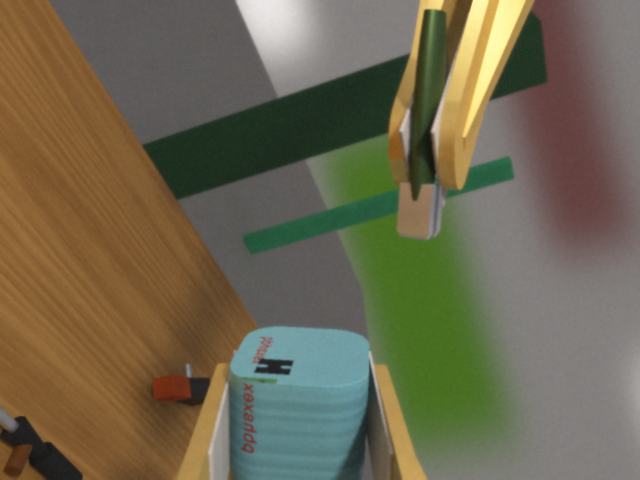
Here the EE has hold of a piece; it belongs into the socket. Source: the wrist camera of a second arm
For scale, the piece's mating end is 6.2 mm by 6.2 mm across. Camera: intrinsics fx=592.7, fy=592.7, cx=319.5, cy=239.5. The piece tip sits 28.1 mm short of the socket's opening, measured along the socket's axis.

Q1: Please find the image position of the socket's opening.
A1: (274, 366)

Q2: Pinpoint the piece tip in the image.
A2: (418, 236)

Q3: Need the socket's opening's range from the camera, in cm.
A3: 12.3 cm

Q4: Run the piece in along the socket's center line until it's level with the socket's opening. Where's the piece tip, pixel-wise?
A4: (409, 375)

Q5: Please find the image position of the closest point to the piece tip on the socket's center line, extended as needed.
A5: (275, 229)

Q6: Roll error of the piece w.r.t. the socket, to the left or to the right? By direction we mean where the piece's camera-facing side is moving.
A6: left

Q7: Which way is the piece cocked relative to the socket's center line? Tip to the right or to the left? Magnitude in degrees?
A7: left, 1 deg

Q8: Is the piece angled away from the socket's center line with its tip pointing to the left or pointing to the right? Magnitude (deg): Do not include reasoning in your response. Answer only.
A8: left, 1 deg

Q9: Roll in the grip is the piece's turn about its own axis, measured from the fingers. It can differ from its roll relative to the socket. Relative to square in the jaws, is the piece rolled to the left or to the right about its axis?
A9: left
